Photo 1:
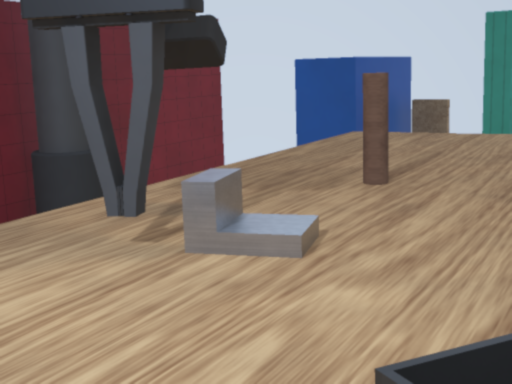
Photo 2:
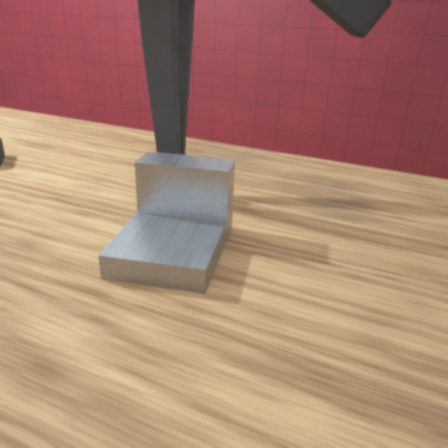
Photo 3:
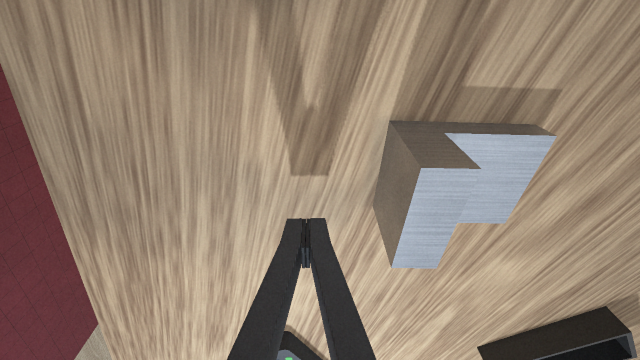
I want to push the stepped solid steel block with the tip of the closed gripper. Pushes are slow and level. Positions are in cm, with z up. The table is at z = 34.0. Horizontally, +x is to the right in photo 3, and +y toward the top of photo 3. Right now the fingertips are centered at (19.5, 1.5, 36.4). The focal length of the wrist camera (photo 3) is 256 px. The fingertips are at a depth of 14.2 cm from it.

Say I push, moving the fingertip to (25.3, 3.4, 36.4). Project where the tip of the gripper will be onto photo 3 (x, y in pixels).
(417, 200)

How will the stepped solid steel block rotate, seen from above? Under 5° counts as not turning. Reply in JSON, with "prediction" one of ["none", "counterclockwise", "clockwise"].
{"prediction": "none"}

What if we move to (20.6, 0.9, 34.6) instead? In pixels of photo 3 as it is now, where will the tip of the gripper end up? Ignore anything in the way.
(325, 214)

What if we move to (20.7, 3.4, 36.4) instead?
(330, 200)

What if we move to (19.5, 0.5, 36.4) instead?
(306, 241)

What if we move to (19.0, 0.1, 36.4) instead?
(299, 245)
